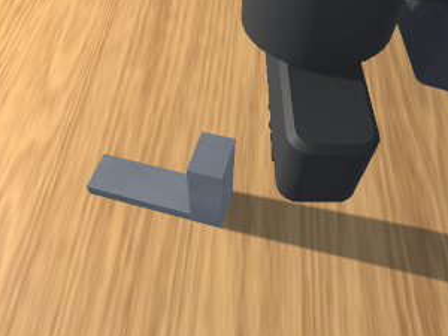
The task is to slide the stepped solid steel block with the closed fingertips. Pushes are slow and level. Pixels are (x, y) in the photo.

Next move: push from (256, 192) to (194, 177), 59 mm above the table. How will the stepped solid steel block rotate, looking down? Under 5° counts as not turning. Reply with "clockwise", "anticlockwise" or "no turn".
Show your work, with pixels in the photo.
In the photo, it goes mostly left.
The center of mass is at (186, 183). Projected to the push's height, it's at (183, 155).
The push's line passes below the center of mass.
Pushing left, below the center of mass, turns it clockwise.
Answer: clockwise
